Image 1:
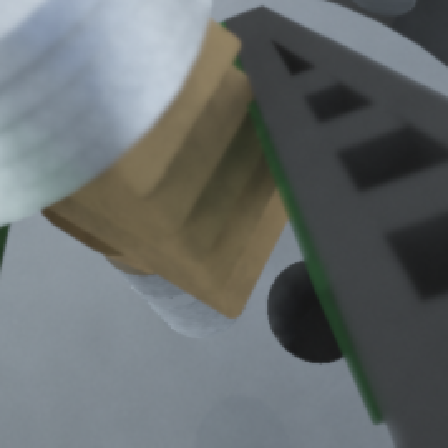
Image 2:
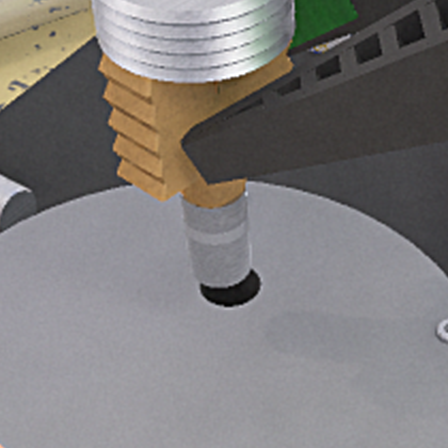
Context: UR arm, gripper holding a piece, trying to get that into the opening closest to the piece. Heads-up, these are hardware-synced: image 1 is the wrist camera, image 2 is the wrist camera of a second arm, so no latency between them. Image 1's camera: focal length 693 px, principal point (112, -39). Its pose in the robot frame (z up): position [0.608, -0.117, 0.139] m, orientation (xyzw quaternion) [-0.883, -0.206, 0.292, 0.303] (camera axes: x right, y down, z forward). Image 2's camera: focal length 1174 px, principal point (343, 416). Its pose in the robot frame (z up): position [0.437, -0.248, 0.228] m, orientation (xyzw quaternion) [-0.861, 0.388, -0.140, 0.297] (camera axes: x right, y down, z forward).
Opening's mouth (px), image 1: (315, 308)
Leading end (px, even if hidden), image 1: (202, 285)
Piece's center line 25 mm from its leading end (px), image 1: (142, 207)
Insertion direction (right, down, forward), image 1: [0.39, 0.66, 0.65]
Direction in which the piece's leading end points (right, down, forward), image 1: [0.36, 0.67, 0.65]
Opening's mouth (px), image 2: (230, 284)
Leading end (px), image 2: (220, 267)
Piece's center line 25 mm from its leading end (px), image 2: (211, 178)
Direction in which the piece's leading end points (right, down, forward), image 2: [0.00, 0.64, 0.77]
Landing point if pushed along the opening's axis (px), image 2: (226, 322)
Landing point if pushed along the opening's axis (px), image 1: (237, 326)
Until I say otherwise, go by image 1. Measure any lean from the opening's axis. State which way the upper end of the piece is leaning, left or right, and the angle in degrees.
Right, 2 degrees
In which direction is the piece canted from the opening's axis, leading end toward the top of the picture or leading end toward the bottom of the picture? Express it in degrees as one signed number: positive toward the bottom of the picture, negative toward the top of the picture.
0
